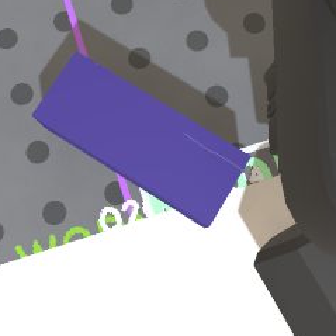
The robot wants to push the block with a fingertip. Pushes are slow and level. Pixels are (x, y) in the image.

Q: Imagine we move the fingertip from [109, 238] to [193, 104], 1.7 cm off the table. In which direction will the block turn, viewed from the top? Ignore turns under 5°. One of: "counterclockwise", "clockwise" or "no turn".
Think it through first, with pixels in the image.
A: In the image, it goes mostly up.
The center of mass is at [141, 141].
The push's line passes right of the center of mass.
Pushing up, right of the center of mass, turns it counterclockwise.
Answer: counterclockwise
